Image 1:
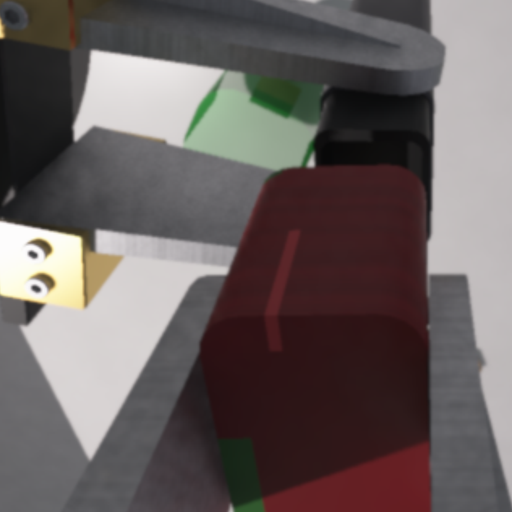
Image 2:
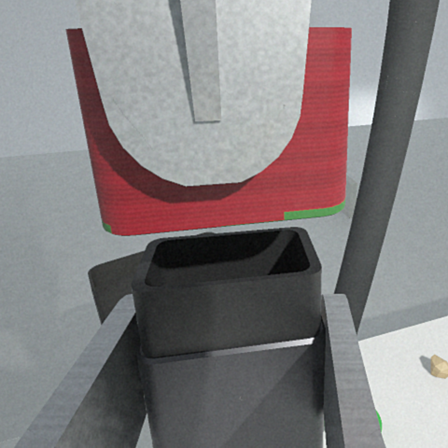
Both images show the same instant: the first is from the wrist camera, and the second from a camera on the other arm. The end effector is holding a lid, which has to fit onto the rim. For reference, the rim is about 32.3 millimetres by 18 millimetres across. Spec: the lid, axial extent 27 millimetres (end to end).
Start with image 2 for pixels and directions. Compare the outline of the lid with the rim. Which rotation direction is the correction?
Clockwise

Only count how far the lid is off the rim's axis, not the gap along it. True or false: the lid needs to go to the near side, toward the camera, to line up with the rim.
False

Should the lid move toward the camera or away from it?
away
